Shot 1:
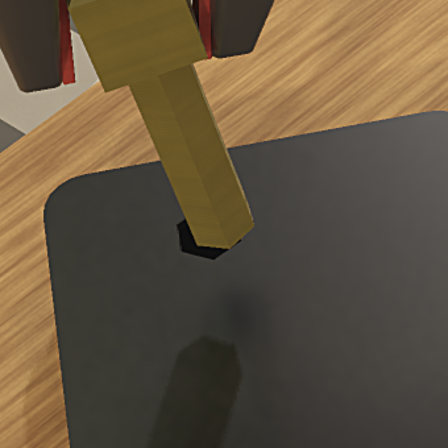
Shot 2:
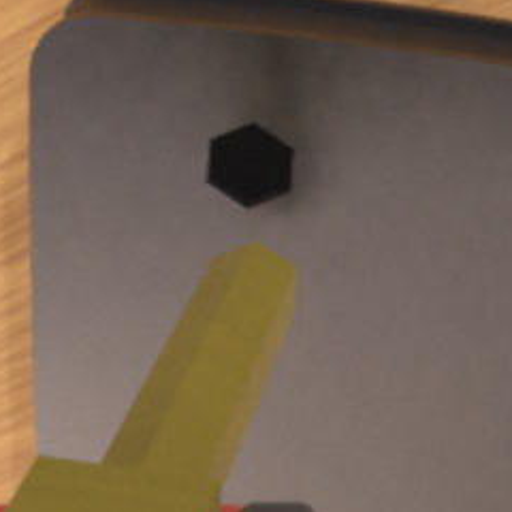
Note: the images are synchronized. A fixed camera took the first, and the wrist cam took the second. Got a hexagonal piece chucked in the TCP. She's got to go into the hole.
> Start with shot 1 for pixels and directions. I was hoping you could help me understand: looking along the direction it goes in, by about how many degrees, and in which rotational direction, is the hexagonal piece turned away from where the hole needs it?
5° counterclockwise

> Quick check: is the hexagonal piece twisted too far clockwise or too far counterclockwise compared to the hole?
counterclockwise

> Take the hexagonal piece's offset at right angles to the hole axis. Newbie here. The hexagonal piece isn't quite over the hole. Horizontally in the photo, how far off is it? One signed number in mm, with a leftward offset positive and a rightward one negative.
-3 mm

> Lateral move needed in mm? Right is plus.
-3 mm

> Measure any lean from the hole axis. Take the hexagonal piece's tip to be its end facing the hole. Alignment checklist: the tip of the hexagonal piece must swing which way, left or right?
left

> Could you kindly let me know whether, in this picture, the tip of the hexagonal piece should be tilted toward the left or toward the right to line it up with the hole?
The tip should be tilted toward the left.

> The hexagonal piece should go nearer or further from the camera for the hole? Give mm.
Further, 9 mm.

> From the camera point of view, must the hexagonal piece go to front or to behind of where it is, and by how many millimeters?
To behind, 9 mm
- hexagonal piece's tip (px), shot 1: (222,222)
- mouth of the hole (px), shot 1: (208,231)
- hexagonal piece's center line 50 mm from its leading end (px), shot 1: (141,27)
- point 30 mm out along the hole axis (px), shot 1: (186,120)
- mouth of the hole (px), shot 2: (249,167)
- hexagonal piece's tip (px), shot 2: (254,283)
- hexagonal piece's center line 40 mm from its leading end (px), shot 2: (157,488)
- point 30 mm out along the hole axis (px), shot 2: (218,289)
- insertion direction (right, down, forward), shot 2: [0.10, -0.62, 0.78]
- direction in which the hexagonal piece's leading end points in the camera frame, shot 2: [0.22, -0.59, 0.78]
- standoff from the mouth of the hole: 13 mm
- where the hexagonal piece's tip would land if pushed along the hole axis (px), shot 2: (265,232)
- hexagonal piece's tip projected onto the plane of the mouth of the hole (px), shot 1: (231,269)

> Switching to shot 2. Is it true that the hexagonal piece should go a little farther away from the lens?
No

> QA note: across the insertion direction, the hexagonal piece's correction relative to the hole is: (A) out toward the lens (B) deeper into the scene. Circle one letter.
A

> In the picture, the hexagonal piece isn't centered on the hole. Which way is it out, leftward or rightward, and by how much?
Rightward, 4 mm

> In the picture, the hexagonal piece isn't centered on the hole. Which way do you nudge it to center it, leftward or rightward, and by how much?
Leftward, 4 mm
